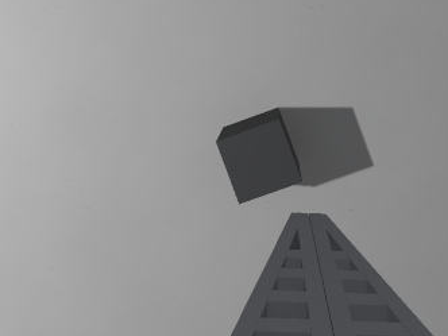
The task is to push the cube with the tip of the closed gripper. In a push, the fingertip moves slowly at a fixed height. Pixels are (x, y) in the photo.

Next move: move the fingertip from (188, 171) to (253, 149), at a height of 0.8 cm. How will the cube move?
It slides along with almost no turn.
